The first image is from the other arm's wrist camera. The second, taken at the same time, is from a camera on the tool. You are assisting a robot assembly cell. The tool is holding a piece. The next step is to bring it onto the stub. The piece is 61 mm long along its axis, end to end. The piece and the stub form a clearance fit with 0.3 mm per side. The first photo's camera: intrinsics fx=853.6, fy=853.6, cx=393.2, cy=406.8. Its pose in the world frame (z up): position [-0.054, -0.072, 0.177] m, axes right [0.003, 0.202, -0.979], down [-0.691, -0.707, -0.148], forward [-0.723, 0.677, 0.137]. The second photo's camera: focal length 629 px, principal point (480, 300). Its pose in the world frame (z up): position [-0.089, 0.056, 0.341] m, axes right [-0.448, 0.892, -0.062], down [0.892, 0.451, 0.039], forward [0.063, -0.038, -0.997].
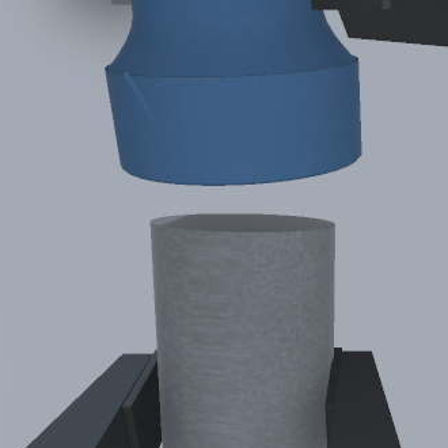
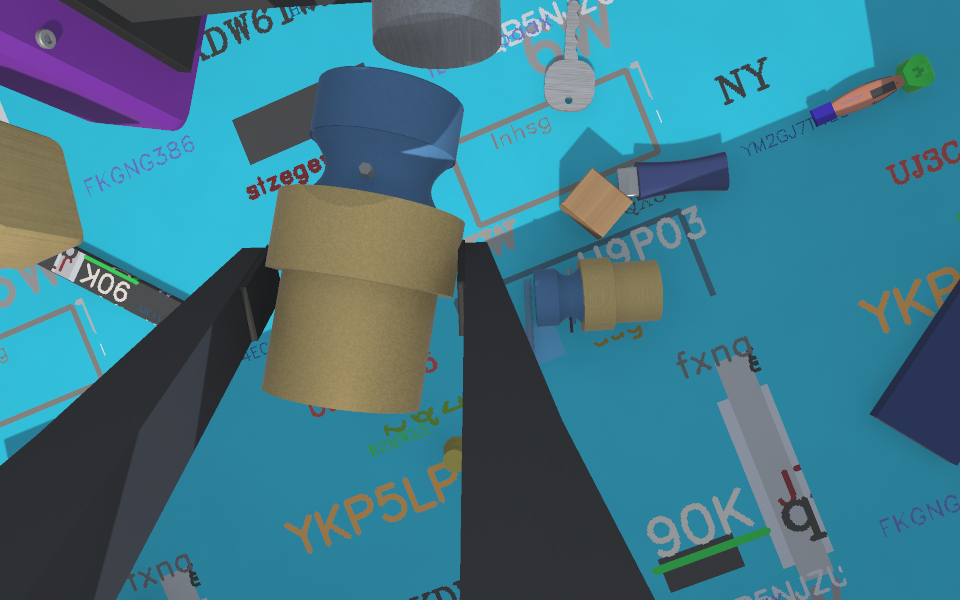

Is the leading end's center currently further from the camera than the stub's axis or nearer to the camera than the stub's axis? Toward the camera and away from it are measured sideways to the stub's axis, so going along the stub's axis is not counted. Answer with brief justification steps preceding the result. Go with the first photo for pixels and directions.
The first photo: leading end at (243, 158), stub at (244, 221)
The second photo: leading end at (392, 96), stub at (437, 43)
Let g be the gap along the axis, d the offset away from the first photo's camera, and s the offset to the right in the first photo
s ≈ 0.1 mm
In the first photo it looks 7.7 mm out along the axis: 1.0 g + 0.1 d = 7.7
In the second photo it looks -9.2 mm across the axis (right is positive): 0.89 d + 0.45 s = -9.2
Solving: g = 8.7 mm, d = -10.4 mm
Answer: Nearer
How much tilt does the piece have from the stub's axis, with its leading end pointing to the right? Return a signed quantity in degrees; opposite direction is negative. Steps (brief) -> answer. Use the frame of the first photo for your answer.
Leading end at (243, 158)
10 mm back along its center line: (235, 71)
If it were straight, that would be at (241, 71)
The difference has a component of 6.6 px to the left
At about 8.56 px/mm, that's 6.6 / 8.56 = 0.8 mm
Its rear end leans asin(0.8 / 10) = 5° that way, so its leading end points to the right
Answer: 5
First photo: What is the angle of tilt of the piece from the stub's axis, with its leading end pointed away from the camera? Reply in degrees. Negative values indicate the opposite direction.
10
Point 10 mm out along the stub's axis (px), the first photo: (242, 146)
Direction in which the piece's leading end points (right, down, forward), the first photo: [0.02, 0.88, 0.47]
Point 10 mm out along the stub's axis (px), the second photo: (438, 94)
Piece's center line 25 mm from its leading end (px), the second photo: (372, 218)
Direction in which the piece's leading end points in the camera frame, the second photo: [0.16, -0.99, 0.04]
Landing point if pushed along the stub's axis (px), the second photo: (391, 53)
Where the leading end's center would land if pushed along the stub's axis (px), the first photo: (245, 230)
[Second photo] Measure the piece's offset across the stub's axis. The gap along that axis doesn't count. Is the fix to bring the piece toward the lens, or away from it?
Toward the lens, 5.1 mm.
